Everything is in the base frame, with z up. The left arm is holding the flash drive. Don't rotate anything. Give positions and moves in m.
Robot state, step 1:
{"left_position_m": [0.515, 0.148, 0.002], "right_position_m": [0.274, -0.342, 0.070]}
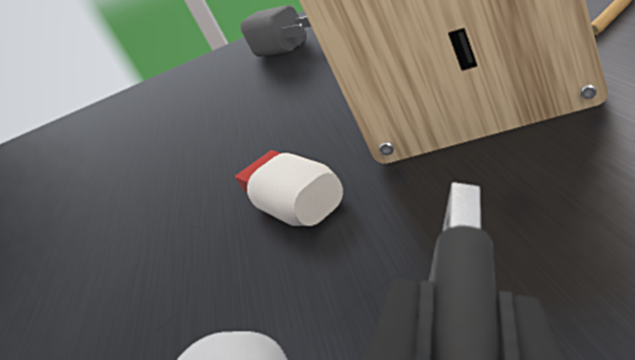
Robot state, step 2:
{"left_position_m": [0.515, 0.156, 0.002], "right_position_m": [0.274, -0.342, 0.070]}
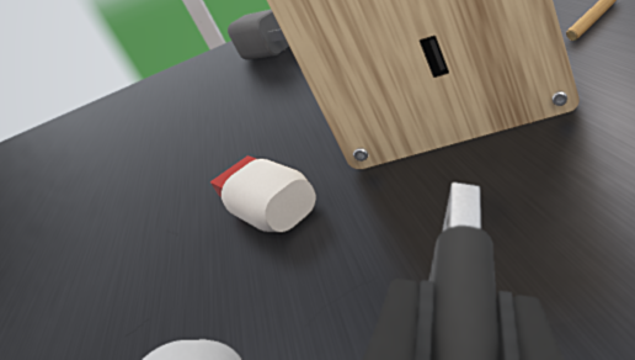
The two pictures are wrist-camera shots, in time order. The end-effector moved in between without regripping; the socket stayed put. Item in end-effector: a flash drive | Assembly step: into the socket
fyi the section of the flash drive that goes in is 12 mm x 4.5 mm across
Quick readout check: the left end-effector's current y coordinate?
0.156 m
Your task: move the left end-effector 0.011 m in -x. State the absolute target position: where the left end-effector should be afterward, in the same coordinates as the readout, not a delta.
[0.504, 0.156, 0.002]
